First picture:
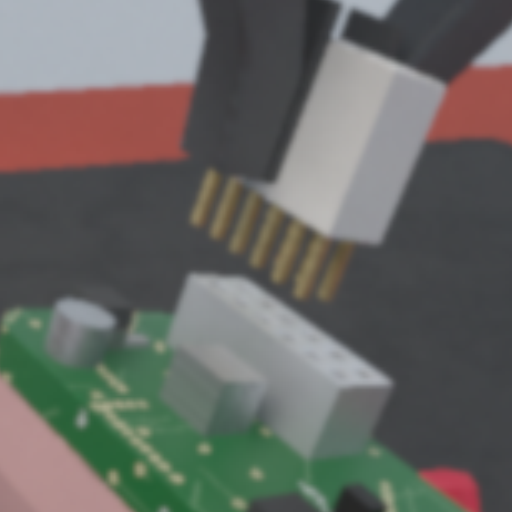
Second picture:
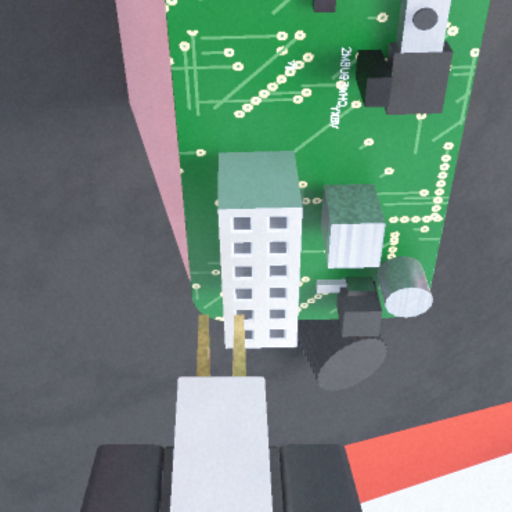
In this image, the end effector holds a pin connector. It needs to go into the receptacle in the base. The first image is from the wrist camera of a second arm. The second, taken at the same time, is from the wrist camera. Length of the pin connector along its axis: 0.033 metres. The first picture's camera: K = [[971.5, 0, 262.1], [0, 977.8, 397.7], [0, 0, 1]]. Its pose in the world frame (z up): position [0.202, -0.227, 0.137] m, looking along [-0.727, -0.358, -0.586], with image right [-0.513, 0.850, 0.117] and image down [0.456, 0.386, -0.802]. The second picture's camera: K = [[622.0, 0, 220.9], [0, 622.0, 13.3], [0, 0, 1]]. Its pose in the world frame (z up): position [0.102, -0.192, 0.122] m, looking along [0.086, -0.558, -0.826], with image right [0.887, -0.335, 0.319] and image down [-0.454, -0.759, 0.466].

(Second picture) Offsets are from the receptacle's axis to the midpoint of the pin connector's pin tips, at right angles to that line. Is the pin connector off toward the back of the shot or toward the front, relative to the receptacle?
Toward the back
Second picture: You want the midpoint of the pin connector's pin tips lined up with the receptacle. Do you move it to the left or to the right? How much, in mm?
Right, 6 mm
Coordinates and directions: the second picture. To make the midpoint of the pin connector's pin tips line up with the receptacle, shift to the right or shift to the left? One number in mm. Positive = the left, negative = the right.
-6
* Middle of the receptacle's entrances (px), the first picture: [288, 327]
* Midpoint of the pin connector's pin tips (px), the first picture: [258, 259]
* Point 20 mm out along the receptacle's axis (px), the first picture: [343, 192]
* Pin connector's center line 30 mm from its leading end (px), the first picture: [333, 64]
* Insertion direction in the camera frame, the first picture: [-0.35, 0.86, 0.37]
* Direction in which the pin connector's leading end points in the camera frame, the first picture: [-0.35, 0.86, 0.37]
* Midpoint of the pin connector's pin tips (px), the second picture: [221, 368]
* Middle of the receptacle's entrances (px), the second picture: [260, 284]
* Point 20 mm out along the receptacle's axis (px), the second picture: [269, 428]
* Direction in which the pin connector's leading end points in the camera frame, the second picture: [0.00, -0.50, 0.87]
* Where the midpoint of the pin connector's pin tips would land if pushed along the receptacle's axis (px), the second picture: [221, 346]
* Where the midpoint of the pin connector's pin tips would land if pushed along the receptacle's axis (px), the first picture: [250, 280]
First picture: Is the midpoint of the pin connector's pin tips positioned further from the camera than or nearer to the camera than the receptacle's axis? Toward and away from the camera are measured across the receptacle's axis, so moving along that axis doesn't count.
Further
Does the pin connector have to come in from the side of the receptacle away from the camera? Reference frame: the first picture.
Yes
